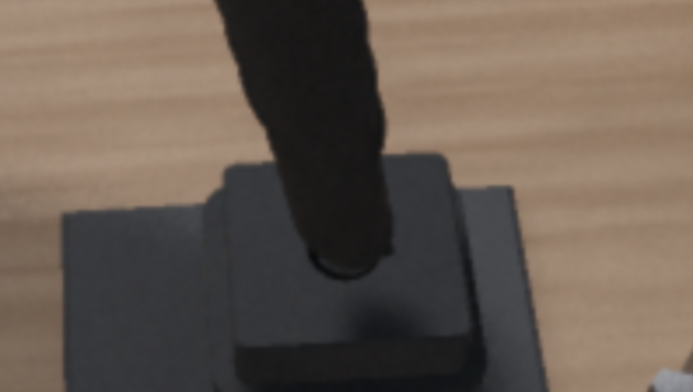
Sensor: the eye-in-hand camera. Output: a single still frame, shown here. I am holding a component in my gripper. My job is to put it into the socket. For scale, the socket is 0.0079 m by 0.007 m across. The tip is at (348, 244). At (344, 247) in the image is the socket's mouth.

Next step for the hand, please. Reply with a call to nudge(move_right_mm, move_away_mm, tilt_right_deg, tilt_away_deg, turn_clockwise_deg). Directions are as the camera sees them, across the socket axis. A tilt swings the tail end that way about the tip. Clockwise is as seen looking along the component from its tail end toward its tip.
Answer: nudge(-0.4, 2.5, 8, 5, 24)
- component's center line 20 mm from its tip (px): (323, 143)
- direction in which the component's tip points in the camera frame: [0.21, 0.47, 0.86]
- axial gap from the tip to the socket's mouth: 5 mm
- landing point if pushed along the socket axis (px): (345, 271)
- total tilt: 9.4 degrees
